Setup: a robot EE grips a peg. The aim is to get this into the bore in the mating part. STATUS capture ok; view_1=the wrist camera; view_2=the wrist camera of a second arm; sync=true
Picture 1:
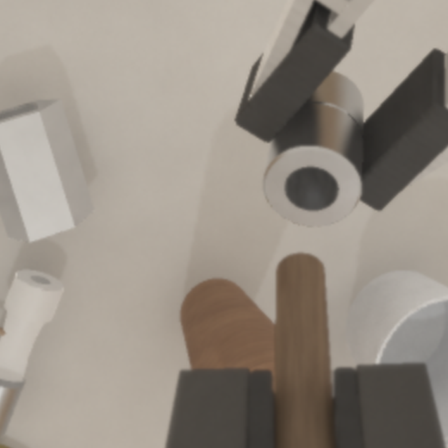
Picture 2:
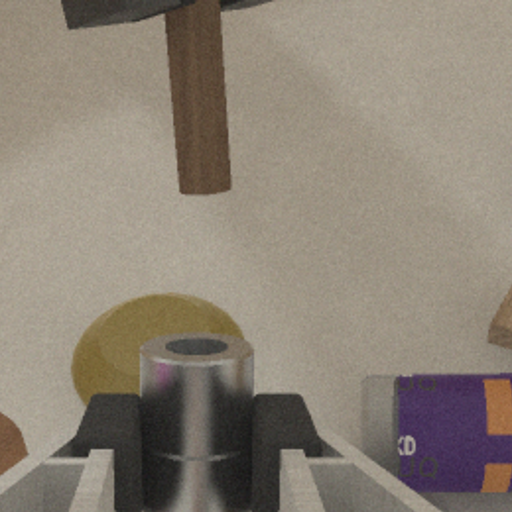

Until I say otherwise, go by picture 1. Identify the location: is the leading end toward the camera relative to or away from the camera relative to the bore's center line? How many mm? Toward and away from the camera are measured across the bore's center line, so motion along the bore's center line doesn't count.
Toward, 1.8 mm
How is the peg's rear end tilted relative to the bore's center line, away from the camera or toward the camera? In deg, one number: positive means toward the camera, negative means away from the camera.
1
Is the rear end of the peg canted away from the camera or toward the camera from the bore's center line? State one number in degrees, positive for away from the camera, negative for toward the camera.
-1
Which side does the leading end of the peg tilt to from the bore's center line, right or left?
Left
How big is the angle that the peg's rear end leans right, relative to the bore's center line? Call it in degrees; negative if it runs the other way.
6
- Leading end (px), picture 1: (300, 271)
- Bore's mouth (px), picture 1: (311, 189)
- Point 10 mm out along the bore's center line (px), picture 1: (306, 233)
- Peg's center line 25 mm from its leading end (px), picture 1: (304, 442)
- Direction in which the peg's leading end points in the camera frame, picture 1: [-0.02, -0.46, 0.89]
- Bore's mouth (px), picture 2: (196, 346)
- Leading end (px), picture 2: (205, 189)
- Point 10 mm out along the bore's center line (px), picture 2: (196, 268)
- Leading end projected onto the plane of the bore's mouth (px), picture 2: (205, 349)
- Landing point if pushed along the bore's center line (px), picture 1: (311, 179)
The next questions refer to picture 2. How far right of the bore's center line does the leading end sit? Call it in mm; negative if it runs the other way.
1.0
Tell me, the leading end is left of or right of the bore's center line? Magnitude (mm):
Right, 1.0 mm
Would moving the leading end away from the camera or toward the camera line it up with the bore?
Away
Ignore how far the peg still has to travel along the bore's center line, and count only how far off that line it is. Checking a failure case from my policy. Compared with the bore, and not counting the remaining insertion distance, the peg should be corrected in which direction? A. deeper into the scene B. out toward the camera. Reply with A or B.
A
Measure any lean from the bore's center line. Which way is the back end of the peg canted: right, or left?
It's canted left.
